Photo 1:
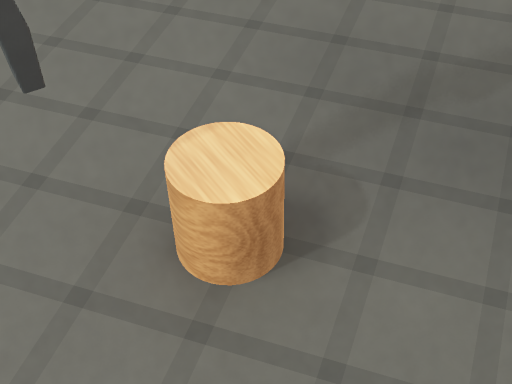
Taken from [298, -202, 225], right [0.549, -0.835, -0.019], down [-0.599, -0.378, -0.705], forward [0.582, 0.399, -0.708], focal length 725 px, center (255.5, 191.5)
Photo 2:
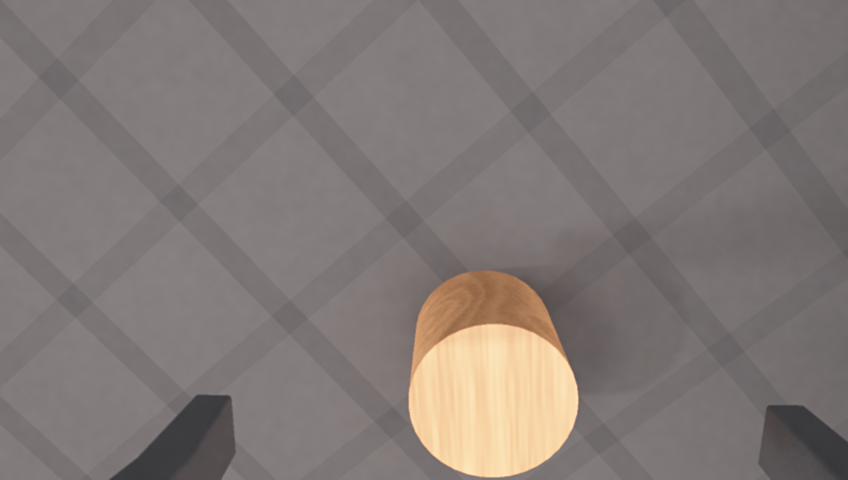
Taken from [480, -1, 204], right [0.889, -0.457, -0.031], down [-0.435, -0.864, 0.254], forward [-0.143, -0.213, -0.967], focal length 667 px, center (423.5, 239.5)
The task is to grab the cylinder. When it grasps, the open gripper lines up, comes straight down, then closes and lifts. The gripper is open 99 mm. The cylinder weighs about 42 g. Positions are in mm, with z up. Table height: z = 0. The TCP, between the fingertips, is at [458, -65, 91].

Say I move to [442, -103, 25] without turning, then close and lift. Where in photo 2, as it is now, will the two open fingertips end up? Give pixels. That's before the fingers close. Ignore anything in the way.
[320, 434] and [651, 440]

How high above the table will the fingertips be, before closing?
25 mm

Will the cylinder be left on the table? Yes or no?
Yes

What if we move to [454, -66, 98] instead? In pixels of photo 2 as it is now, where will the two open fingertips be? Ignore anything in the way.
[202, 460] and [755, 471]

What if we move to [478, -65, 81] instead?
[332, 361] and [836, 369]
